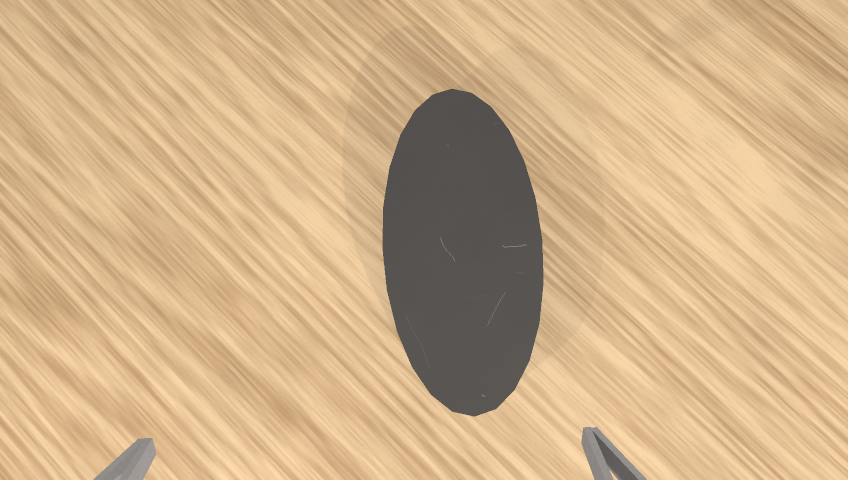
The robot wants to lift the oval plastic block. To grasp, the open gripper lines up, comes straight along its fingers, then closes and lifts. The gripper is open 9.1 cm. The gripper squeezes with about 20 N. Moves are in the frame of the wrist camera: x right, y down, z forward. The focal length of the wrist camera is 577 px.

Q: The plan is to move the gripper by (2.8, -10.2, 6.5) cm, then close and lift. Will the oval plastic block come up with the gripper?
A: No

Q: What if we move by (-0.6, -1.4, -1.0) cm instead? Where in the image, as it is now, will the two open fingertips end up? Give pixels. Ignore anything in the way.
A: (98, 394) and (565, 383)

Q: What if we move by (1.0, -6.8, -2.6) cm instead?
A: (141, 89) and (685, 82)

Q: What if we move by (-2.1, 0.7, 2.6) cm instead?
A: (119, 437) and (472, 428)

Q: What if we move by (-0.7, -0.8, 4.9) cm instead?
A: (209, 360) and (515, 353)

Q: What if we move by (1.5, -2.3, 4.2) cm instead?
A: (276, 313) and (594, 306)

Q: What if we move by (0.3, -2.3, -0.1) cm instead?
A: (166, 337) and (595, 328)
